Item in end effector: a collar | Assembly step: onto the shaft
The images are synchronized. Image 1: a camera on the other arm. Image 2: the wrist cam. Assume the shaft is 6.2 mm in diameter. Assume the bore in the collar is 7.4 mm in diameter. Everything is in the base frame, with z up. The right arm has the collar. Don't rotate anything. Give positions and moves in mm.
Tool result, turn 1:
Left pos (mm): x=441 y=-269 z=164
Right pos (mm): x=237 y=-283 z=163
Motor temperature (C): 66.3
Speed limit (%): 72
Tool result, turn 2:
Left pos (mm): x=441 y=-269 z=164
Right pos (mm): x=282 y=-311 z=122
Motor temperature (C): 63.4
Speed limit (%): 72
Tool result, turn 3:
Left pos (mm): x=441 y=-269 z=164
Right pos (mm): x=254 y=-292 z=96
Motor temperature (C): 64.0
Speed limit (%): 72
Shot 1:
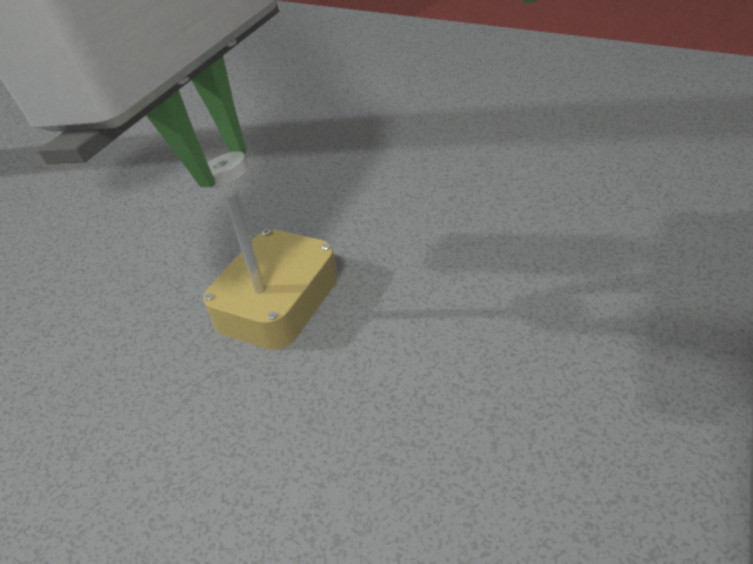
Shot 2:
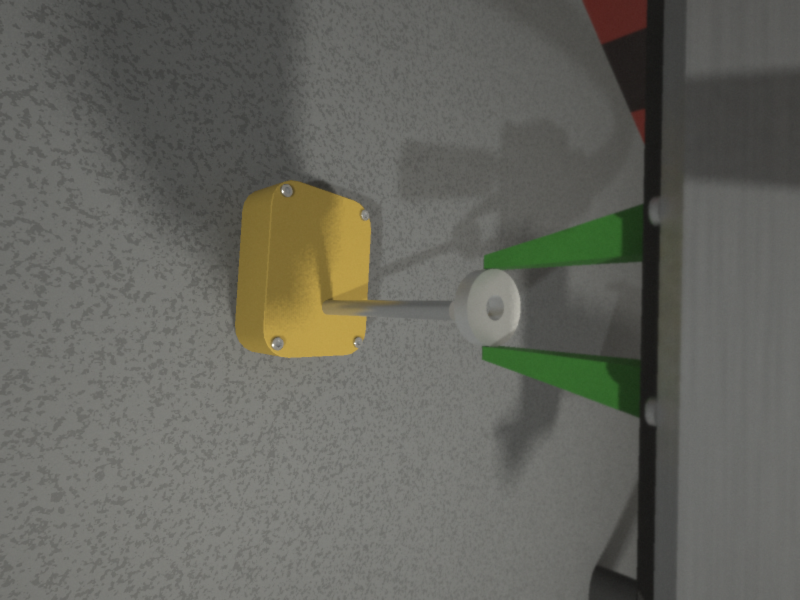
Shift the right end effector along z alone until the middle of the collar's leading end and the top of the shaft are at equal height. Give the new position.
x=254 y=-292 z=87
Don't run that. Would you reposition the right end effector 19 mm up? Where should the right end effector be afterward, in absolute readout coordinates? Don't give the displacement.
x=254 y=-292 z=115
